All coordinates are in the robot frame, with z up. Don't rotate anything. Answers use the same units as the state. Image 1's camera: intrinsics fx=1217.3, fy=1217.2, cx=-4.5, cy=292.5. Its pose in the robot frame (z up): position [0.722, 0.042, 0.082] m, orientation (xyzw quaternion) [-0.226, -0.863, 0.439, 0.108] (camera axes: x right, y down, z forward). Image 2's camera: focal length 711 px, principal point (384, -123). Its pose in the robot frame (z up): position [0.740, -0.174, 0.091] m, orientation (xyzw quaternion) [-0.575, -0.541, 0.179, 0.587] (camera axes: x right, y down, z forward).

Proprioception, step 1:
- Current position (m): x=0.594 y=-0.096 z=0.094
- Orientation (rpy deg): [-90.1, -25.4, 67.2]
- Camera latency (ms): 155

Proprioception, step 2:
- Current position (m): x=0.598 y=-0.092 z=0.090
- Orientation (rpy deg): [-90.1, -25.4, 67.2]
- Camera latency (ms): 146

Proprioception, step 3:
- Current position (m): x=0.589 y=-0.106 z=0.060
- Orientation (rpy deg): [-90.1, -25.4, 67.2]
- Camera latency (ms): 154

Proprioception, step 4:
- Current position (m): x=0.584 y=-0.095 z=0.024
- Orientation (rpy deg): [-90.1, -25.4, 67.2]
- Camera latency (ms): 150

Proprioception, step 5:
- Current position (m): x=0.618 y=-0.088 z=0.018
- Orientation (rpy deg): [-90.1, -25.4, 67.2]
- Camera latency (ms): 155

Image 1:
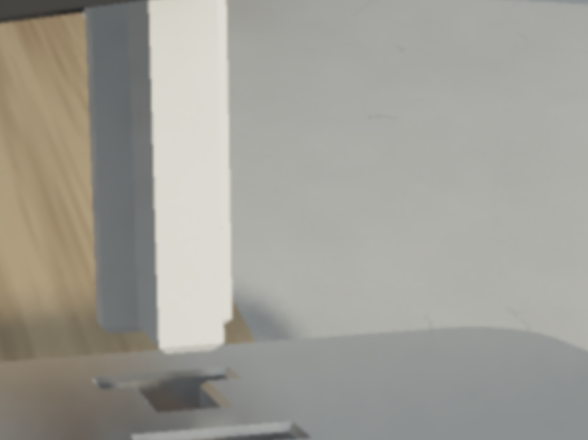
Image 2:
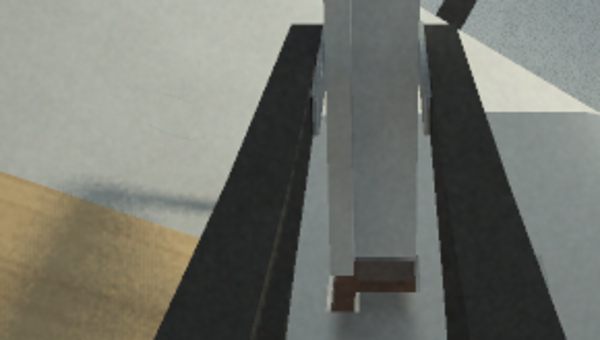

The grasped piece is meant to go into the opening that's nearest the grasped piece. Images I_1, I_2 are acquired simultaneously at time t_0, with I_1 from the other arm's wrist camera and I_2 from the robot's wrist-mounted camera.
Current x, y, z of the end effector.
x=0.618 y=-0.088 z=0.018
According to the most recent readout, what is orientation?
[-90.1, -25.4, 67.2]
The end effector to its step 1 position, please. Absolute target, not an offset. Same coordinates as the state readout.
x=0.594 y=-0.096 z=0.094
